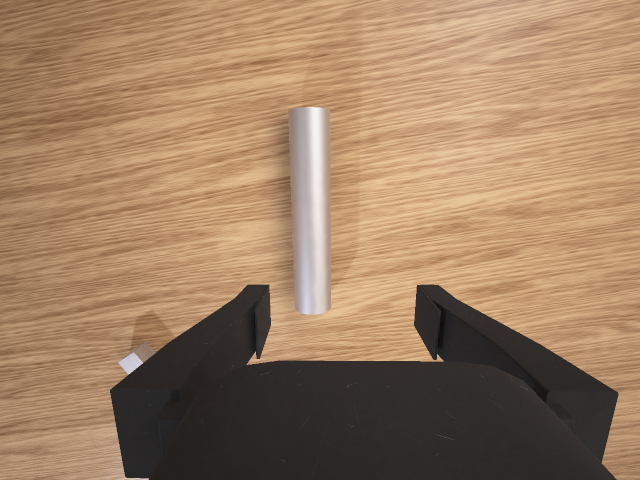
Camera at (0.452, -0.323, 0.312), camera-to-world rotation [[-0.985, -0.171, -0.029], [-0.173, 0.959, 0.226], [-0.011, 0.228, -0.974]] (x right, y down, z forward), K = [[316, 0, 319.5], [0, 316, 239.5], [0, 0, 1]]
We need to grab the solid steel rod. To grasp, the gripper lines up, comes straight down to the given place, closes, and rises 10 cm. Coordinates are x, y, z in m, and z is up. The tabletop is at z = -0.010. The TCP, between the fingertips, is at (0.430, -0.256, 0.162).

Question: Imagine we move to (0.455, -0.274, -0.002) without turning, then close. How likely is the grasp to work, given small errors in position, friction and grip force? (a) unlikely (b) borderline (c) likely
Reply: b
